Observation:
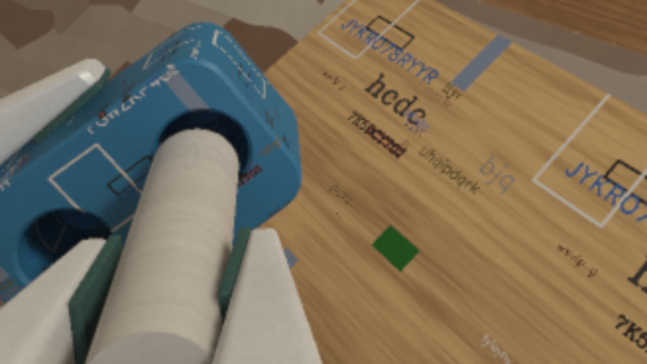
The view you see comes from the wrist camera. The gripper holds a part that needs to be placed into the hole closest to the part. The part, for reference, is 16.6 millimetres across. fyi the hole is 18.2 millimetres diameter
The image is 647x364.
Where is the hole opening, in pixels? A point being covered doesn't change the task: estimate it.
[202, 154]
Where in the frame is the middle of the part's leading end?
[195, 168]
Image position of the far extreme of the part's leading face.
[187, 206]
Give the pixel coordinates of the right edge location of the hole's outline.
[248, 160]
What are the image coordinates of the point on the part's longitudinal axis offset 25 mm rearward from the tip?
[182, 230]
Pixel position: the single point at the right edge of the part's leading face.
[237, 174]
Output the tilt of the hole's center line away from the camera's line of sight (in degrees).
24
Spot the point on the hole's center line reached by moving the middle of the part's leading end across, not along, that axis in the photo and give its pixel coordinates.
[201, 156]
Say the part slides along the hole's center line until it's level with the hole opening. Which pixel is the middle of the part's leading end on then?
[196, 166]
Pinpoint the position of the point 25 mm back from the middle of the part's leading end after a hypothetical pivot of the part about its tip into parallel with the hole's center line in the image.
[182, 230]
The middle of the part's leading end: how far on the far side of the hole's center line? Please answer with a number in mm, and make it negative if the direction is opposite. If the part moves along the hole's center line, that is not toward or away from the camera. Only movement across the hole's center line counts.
2.7
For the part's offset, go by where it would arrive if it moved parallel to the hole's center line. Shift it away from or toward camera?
Toward
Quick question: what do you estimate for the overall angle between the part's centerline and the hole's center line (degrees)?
0
